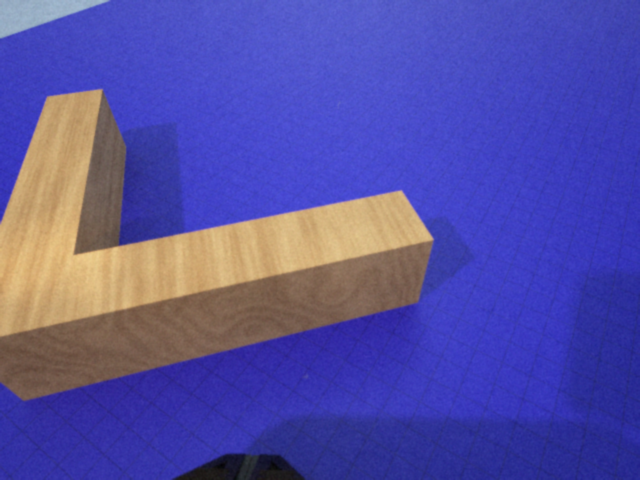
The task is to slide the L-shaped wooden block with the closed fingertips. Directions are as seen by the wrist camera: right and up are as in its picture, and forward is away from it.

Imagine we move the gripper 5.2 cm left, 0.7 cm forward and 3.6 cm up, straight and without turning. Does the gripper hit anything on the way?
Yes
